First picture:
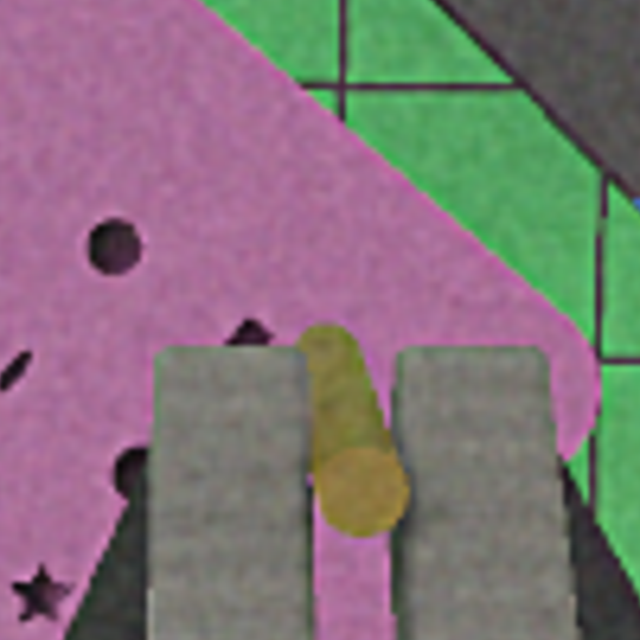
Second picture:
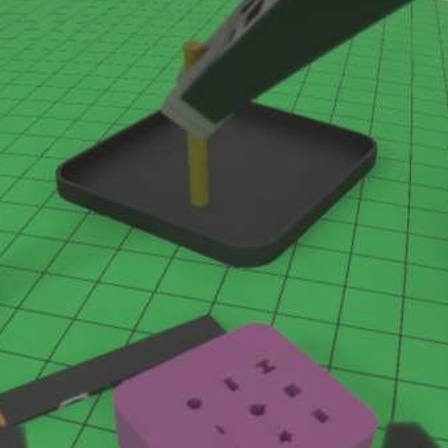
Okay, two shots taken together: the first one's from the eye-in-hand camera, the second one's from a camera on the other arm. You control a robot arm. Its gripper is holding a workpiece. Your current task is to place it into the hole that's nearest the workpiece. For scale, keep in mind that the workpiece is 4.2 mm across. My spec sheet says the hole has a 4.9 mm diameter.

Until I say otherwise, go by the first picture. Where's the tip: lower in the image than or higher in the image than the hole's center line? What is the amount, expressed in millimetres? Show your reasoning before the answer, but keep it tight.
Tip at (327, 357), hole at (114, 247)
Gap along the axis ≈ 71.5 mm
Pushed straight in, it lands at (132, 258)
Its miss has a component of 11.0 px down in the image
Scale that way ≈ 11.77 px/mm
Offset = 11.0 / 11.77 = 0.9 mm
Final answer: lower, 0.9 mm

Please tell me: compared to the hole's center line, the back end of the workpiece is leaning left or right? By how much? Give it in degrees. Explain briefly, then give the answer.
Tip at (327, 357)
30 mm back along its center line: (348, 439)
If it were straight, that would be at (463, 426)
The difference has a component of 112.6 px left
At about 19.2 px/mm, that's 112.6 / 19.2 = 5.9 mm
Its back end leans asin(5.9 / 30) = 11° that way, so its tip points right
Final answer: left, 11 degrees

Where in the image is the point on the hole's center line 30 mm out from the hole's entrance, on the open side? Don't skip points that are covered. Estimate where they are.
(178, 279)

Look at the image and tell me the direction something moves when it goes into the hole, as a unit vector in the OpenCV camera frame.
[-0.20, -0.12, 0.97]

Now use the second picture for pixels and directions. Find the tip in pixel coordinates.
(199, 200)

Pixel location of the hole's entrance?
(194, 403)

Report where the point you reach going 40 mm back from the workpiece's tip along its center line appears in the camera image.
(193, 62)

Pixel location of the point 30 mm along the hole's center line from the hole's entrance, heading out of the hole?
(194, 330)

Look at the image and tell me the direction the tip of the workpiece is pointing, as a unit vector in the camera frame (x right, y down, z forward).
[0.07, 0.64, 0.77]

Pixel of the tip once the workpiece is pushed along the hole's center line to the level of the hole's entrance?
(198, 400)

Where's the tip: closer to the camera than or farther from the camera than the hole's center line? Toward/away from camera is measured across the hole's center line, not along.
farther

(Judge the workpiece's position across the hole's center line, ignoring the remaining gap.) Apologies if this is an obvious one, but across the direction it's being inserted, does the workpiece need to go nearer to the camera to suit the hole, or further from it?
nearer
